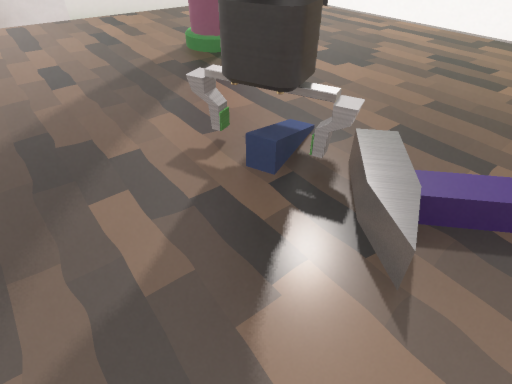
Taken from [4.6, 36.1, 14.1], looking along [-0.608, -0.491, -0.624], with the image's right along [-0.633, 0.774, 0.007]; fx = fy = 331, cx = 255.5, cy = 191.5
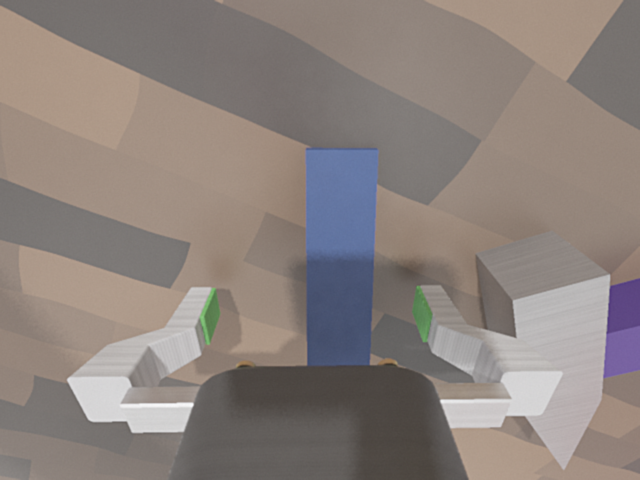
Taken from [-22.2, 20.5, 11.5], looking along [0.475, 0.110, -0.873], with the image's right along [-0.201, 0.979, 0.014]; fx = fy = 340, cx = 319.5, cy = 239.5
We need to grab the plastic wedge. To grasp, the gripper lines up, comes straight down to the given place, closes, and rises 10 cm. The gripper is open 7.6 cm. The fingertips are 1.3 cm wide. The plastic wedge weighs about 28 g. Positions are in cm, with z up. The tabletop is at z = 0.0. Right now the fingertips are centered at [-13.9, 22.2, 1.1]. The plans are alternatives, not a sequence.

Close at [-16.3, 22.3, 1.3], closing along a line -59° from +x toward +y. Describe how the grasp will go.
It slips out of the fingers as they lift.

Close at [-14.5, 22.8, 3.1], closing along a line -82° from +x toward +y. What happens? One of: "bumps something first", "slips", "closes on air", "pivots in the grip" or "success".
closes on air

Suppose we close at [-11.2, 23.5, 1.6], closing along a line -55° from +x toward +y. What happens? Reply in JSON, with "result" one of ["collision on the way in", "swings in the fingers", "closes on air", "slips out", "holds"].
{"result": "slips out"}

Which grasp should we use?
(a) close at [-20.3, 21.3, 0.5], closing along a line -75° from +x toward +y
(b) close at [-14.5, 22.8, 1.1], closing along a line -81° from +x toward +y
(b)

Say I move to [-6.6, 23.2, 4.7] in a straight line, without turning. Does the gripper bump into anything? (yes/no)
no

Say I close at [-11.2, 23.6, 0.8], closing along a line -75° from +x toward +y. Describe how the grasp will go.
It's held firmly, and lifts cleanly.
